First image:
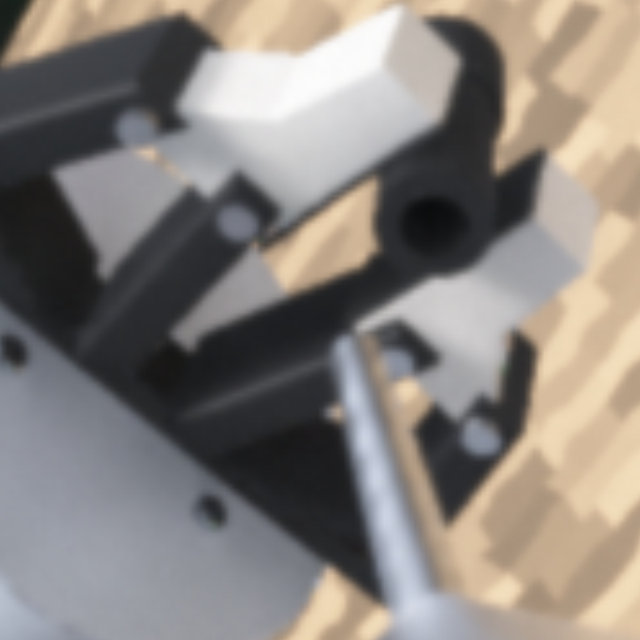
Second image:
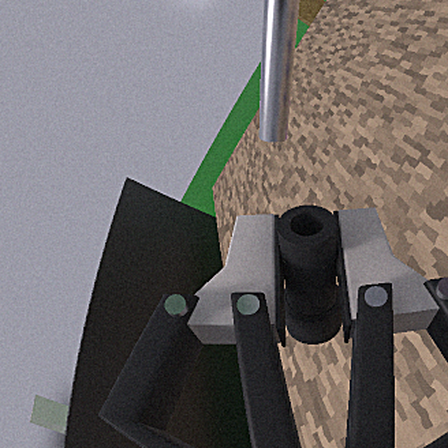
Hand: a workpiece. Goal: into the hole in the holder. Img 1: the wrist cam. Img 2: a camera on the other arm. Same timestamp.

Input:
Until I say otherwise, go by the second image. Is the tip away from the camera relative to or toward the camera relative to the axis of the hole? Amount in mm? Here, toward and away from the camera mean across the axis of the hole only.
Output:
Toward, 4 mm

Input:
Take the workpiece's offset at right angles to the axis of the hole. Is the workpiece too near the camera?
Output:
Yes

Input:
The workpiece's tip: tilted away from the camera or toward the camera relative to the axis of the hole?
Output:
Toward

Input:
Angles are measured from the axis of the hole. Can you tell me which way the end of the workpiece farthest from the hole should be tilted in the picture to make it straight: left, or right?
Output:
Left

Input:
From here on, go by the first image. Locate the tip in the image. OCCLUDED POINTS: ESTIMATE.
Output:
[356, 357]

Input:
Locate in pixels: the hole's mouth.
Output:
[433, 226]

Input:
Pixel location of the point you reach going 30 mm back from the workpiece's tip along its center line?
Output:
[420, 574]

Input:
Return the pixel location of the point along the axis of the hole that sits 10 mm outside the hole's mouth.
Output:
[431, 278]

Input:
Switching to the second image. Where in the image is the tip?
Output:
[273, 137]

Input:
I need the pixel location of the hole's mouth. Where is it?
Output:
[306, 224]

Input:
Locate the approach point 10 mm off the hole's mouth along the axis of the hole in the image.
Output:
[304, 188]

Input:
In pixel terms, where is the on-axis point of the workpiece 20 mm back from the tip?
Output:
[280, 21]

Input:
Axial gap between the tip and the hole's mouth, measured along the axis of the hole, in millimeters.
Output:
25 mm

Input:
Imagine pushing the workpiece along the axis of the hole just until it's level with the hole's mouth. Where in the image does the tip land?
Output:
[284, 238]

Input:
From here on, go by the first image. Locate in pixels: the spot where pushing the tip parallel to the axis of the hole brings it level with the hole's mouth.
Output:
[372, 219]

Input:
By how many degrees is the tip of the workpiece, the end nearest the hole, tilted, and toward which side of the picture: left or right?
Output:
12° to the left

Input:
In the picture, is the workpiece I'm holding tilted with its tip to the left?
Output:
Yes

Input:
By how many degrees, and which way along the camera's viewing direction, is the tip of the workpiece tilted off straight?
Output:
3° away from the camera
